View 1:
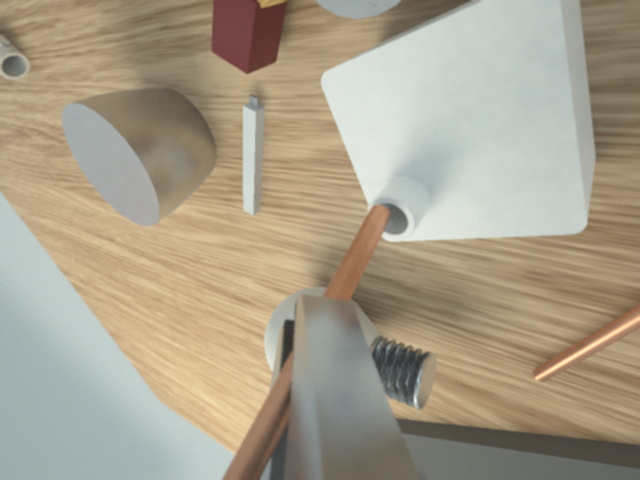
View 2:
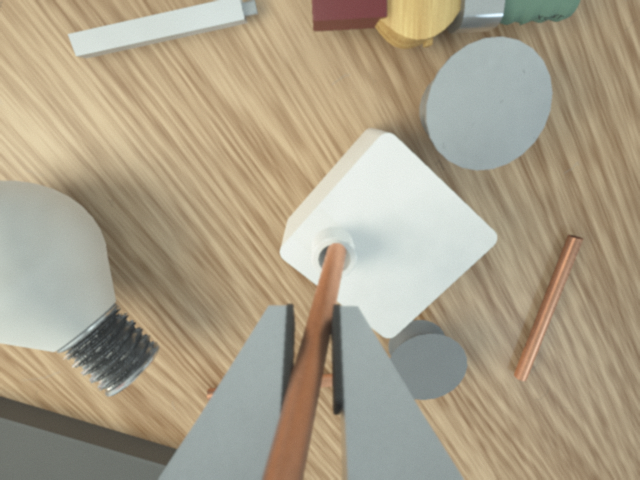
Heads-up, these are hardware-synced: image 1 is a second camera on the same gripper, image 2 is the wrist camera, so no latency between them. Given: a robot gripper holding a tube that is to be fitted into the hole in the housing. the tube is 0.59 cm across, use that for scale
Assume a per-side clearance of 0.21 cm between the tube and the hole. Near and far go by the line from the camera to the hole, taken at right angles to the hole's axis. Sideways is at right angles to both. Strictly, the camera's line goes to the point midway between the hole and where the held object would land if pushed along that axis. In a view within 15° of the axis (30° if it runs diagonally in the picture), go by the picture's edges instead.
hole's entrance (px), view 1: (390, 219)
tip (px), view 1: (380, 212)
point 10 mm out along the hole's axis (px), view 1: (373, 240)
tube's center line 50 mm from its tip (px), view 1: (287, 391)
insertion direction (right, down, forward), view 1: [0.53, -0.56, 0.63]
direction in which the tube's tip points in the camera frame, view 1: [0.45, -0.74, 0.51]
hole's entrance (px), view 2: (334, 259)
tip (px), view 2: (336, 251)
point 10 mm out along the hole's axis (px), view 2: (336, 273)
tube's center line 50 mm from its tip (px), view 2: (305, 384)
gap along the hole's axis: 0.8 mm
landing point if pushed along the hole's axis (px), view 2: (336, 250)
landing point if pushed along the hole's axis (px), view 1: (382, 211)

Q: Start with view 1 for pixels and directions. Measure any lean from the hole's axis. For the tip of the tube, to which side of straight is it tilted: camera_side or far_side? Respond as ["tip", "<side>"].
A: ["tip", "camera_side"]

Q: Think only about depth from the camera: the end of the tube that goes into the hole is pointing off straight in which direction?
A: Toward the camera

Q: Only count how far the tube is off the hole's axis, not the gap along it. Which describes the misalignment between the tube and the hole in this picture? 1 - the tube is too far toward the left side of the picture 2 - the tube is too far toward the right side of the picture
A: 1

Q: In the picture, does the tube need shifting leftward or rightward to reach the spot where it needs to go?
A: It needs shifting rightward.

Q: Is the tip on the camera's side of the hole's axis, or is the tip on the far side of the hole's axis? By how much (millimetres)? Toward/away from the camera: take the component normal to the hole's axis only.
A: camera's side, 0.5 mm

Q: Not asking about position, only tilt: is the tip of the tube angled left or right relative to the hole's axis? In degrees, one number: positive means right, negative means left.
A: -9
